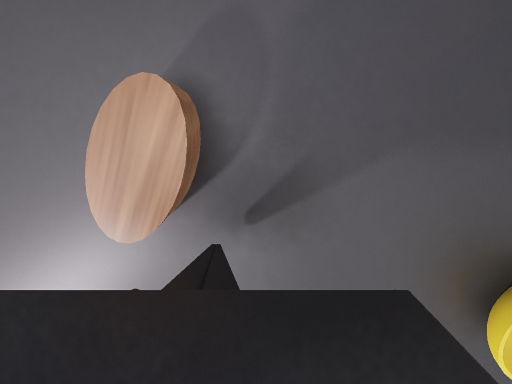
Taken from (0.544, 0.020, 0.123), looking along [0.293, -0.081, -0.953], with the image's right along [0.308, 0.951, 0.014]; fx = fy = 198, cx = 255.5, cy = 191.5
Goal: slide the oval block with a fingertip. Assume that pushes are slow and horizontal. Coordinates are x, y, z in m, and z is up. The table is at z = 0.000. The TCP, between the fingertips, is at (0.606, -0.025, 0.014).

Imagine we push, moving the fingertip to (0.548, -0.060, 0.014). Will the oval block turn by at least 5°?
Yes.
